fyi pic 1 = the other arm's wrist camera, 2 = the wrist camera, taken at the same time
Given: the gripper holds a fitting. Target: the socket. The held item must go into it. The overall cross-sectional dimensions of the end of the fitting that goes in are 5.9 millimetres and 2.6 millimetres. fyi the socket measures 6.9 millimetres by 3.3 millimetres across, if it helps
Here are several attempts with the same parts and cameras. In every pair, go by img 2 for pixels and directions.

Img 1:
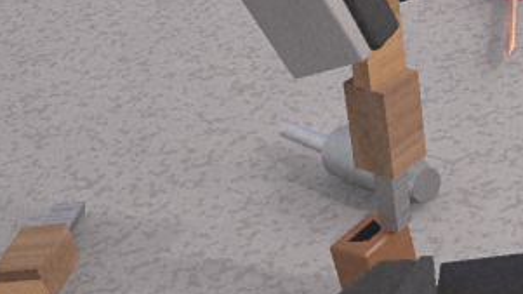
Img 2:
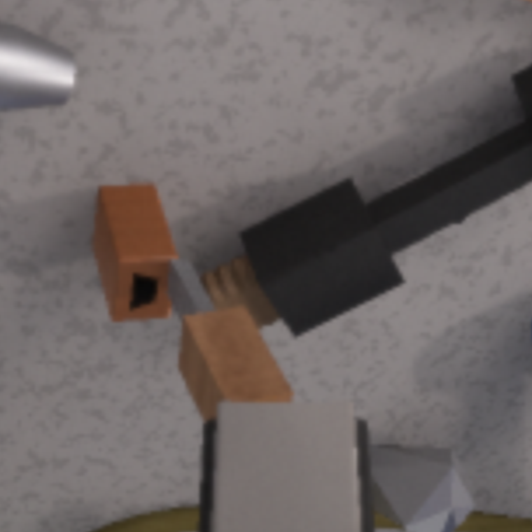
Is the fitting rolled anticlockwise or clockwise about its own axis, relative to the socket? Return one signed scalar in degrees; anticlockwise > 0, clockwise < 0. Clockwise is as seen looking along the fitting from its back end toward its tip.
0.4

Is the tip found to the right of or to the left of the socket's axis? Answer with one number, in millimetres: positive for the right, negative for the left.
4.7

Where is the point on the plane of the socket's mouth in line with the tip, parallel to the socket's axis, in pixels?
(177, 271)

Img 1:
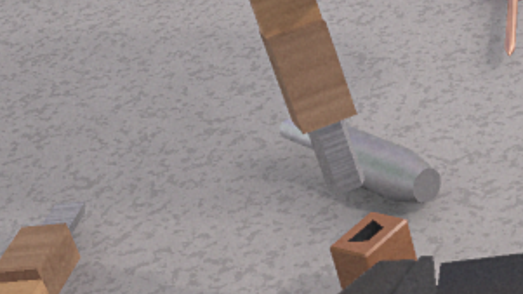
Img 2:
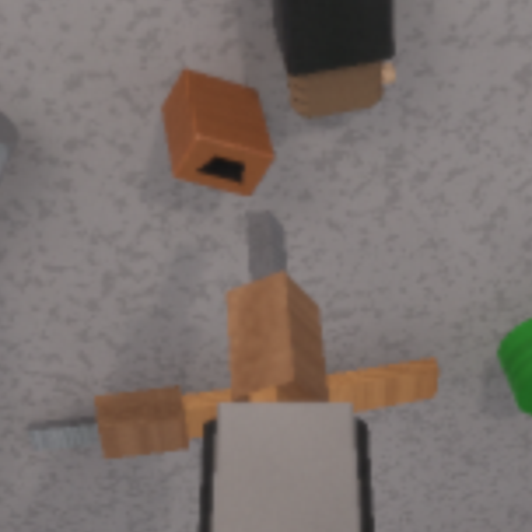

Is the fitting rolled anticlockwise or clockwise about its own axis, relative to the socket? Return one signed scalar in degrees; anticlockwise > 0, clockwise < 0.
-33.7

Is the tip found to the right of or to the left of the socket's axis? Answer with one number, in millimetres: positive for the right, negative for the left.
3.6

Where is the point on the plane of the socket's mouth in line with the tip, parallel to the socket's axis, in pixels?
(252, 164)

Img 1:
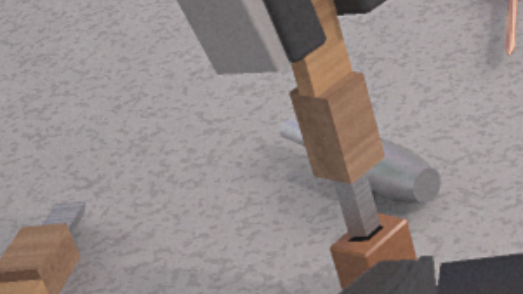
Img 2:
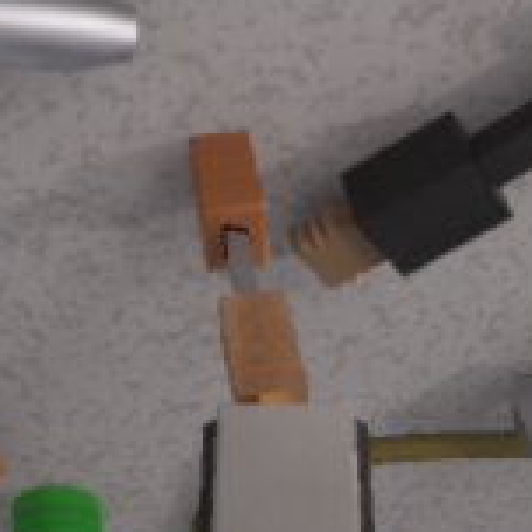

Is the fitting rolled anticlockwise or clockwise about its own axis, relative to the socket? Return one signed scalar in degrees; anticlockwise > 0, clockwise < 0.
0.0

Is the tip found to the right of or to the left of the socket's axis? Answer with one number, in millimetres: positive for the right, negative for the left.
0.0

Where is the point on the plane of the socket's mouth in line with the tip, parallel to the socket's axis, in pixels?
(236, 241)

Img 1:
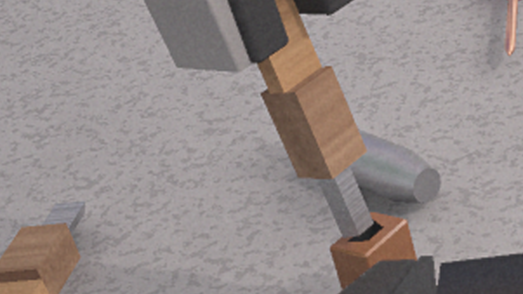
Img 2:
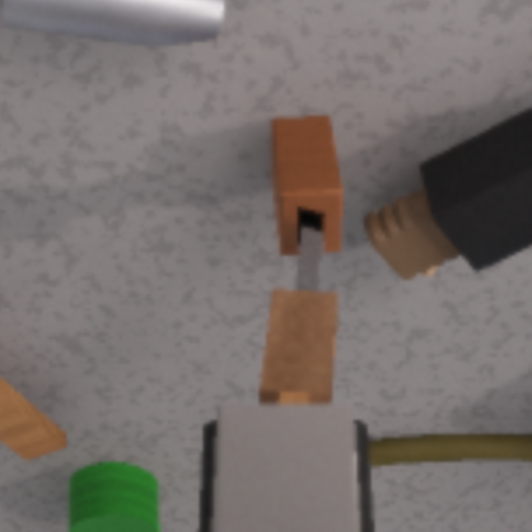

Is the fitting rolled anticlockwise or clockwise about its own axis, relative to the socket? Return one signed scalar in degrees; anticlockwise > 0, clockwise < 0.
0.0

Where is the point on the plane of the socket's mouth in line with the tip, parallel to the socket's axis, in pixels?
(311, 233)
